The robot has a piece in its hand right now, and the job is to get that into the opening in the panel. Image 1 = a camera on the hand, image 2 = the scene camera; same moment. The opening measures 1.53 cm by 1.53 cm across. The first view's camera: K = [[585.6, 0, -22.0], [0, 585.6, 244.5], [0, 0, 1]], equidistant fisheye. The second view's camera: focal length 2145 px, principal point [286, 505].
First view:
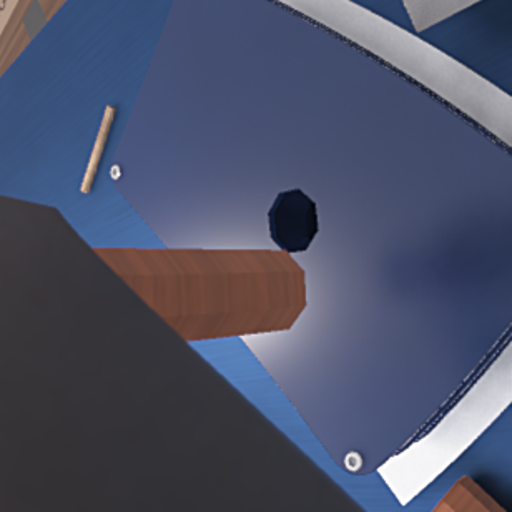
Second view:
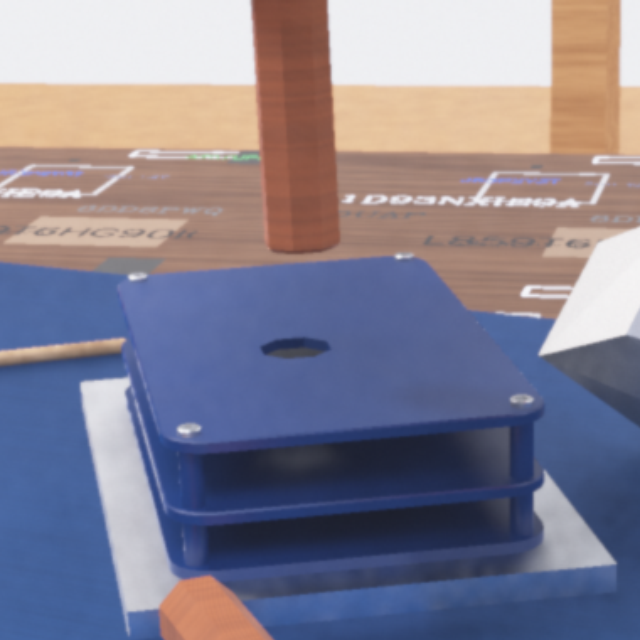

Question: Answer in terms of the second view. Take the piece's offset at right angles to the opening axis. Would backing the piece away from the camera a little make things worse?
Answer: No
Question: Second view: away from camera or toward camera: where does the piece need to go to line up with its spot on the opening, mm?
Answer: away from camera, 21.5 mm
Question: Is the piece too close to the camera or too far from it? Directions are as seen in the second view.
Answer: Too close
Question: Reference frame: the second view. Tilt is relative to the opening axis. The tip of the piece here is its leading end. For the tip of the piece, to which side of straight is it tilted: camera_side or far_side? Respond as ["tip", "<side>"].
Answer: ["tip", "camera_side"]
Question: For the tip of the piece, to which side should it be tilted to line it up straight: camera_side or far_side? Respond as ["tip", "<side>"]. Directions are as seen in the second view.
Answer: ["tip", "far_side"]
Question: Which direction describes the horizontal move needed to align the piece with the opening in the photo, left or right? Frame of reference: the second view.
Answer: Left
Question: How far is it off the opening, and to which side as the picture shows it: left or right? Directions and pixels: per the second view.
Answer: 2.4 mm to the right
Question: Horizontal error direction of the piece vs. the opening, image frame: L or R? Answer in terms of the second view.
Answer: R
